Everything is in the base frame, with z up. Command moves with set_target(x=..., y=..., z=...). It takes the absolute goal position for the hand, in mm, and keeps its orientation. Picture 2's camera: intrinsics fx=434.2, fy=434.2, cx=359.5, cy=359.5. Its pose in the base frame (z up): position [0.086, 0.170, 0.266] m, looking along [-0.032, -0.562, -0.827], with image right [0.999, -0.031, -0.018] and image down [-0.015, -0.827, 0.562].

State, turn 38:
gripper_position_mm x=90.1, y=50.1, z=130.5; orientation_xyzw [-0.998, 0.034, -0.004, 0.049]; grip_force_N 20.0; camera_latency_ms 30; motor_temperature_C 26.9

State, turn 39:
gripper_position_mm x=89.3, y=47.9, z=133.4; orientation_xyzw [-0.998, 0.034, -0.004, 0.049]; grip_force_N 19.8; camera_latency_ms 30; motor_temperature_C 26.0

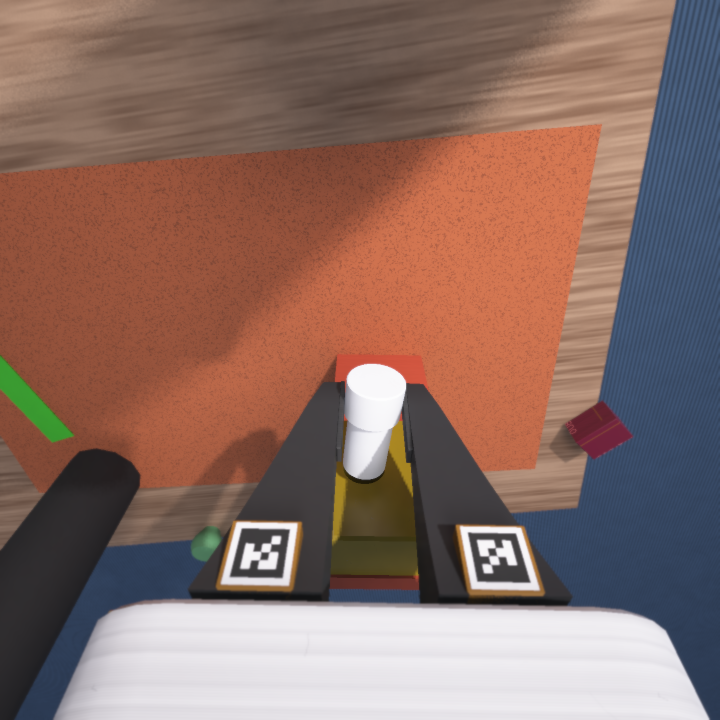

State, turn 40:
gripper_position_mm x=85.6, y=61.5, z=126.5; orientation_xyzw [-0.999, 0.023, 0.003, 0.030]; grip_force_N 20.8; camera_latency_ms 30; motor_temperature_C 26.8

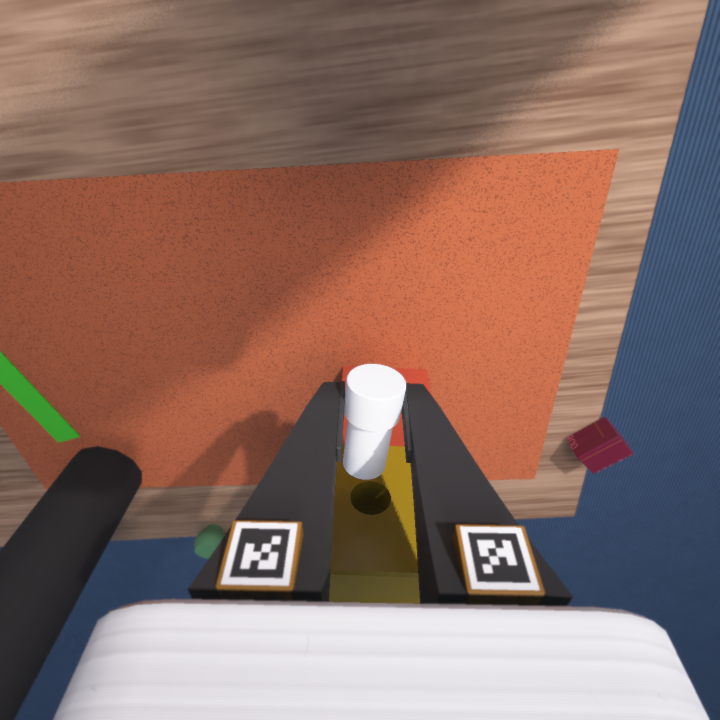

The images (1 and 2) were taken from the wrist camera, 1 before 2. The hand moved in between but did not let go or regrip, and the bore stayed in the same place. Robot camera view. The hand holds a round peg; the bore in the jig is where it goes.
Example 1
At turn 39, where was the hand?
x=89.3, y=47.9, z=133.4
